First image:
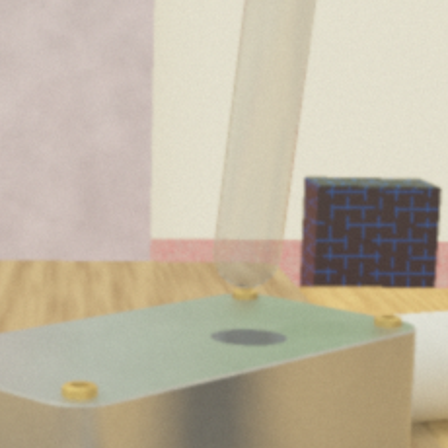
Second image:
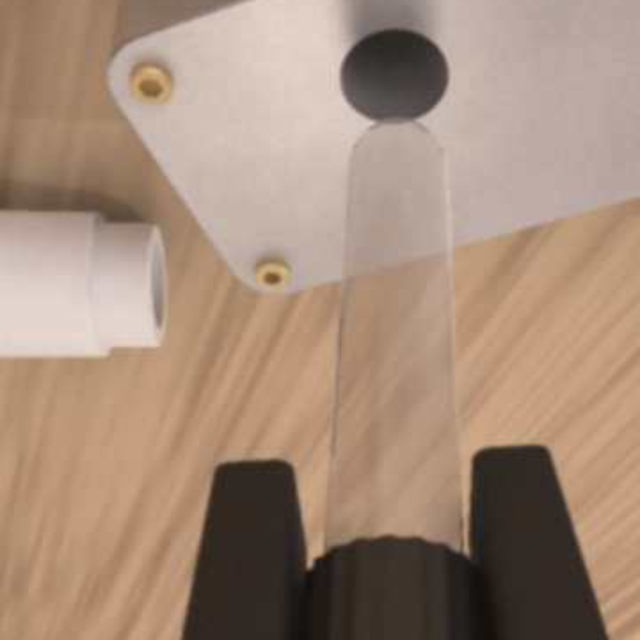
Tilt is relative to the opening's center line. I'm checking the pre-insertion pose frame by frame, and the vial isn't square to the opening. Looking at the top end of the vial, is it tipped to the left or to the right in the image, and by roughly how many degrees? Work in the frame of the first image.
To the right, about 6°
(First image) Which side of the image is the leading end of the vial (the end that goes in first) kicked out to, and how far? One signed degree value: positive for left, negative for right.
6°
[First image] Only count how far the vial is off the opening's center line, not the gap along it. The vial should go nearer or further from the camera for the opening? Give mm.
Nearer, 2 mm.
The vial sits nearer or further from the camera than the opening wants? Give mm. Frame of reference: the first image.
Further, 2 mm.
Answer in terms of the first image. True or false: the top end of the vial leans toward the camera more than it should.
True
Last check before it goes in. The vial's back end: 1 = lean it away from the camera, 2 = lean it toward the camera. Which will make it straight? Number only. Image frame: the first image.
1
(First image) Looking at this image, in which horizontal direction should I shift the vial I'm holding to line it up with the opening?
To the right.
